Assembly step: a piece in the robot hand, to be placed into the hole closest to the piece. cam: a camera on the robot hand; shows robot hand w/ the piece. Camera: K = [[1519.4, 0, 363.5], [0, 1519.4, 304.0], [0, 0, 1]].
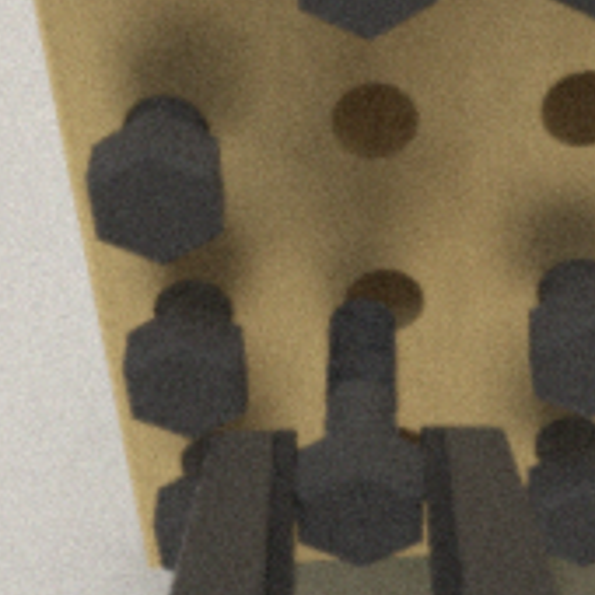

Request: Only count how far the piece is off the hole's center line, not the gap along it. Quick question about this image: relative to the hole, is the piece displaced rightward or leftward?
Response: It's displaced leftward.
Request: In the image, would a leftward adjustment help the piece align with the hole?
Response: No
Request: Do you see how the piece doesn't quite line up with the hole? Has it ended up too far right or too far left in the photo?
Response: It's ended up too far left.
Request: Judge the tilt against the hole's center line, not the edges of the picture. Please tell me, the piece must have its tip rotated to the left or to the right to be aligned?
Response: To the left.
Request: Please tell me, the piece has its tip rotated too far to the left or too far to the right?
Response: Too far to the right.
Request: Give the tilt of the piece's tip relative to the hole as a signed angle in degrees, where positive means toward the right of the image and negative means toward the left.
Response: +2°
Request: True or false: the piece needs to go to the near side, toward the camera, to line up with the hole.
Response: True
